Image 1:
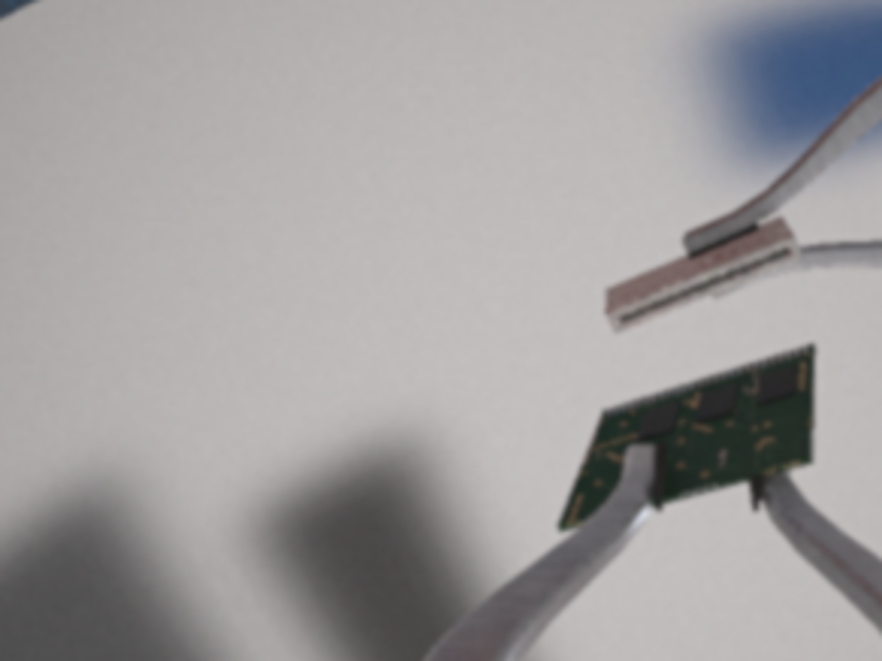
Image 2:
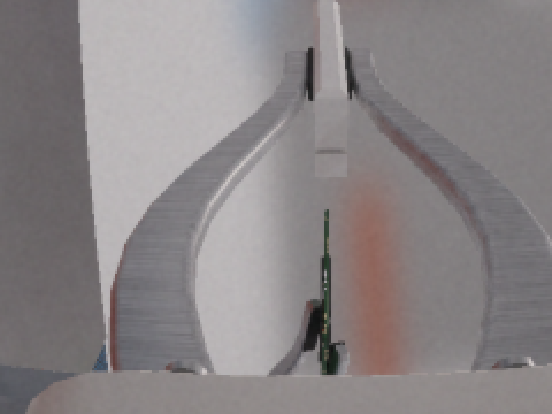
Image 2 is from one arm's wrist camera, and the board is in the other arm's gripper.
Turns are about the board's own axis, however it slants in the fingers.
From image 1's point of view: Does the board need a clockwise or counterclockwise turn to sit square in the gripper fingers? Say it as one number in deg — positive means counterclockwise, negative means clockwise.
-23.4
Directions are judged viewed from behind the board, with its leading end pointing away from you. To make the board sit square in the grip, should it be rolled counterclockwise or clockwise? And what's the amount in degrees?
23.4 degrees clockwise
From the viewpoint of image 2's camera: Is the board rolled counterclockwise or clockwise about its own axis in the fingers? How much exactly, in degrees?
23.4 degrees clockwise
